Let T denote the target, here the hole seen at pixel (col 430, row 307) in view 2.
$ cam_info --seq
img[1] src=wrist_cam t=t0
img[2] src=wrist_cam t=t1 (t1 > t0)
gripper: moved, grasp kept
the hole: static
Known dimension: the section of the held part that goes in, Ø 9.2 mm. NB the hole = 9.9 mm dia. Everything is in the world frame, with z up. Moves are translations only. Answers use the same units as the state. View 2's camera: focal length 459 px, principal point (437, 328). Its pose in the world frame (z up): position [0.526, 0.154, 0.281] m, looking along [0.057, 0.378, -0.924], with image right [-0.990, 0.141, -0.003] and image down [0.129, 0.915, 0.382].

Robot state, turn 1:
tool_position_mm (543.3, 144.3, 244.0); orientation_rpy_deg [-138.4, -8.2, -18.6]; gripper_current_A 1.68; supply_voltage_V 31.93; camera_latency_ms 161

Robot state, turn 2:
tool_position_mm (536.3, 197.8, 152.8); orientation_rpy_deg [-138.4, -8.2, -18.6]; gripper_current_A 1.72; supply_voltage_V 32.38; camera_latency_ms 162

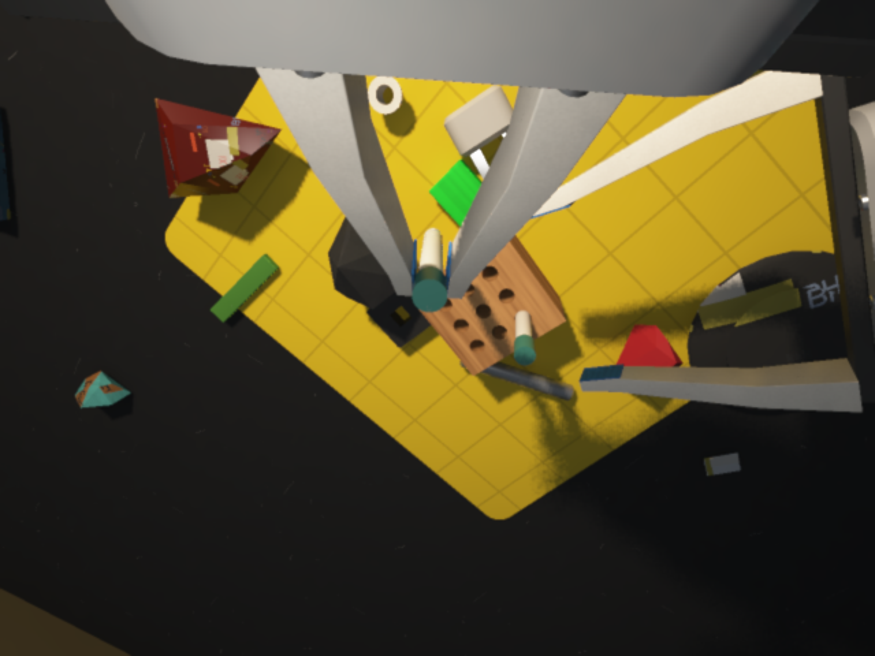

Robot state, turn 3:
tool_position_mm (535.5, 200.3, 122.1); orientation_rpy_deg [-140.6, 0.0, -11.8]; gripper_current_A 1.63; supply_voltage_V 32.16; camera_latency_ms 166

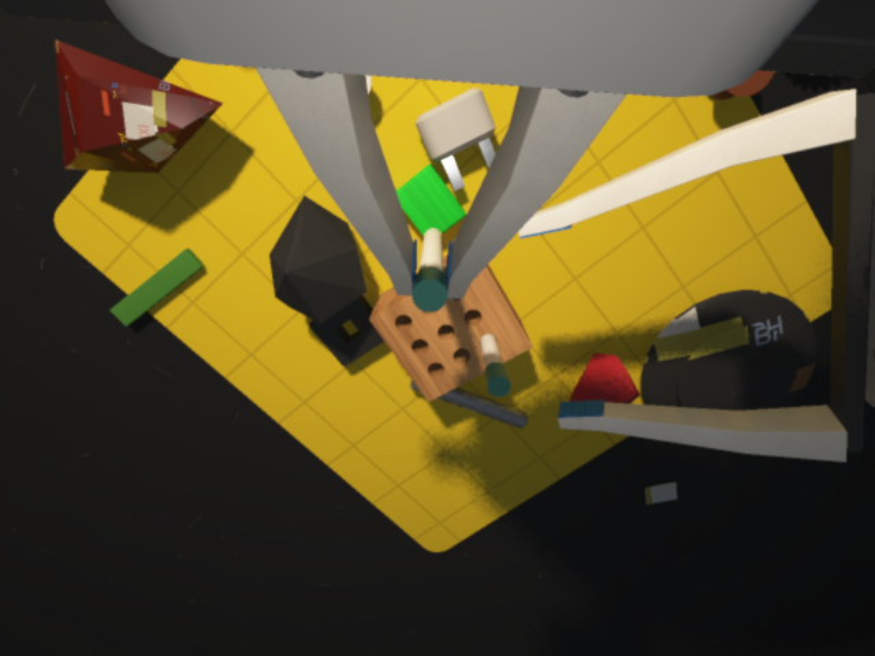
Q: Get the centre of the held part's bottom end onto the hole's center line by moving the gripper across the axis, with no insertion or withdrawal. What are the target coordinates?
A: (543.2, 240.7, 122.1)
